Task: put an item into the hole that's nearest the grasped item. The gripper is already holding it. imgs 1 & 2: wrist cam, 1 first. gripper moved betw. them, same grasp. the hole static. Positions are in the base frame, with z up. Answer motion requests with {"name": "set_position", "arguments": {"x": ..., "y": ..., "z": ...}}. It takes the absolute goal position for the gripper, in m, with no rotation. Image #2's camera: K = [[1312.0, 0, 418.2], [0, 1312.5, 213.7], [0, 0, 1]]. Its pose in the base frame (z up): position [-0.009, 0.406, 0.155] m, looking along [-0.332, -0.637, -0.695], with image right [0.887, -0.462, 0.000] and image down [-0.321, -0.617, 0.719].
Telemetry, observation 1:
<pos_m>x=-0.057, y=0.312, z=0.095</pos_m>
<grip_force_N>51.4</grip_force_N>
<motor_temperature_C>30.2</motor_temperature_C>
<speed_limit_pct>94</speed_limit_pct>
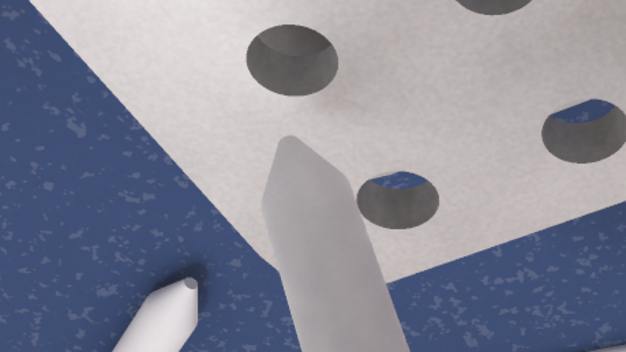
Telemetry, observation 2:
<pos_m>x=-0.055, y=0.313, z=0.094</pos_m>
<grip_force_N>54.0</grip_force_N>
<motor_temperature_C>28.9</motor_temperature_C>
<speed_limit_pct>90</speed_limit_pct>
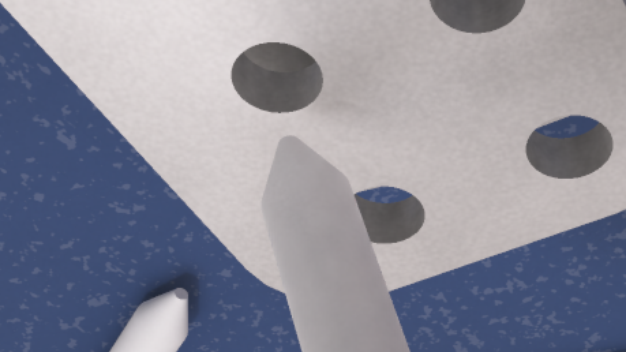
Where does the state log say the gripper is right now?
x=-0.055, y=0.313, z=0.094

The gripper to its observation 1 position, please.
{"name": "set_position", "arguments": {"x": -0.057, "y": 0.312, "z": 0.095}}

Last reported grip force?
54.0 N
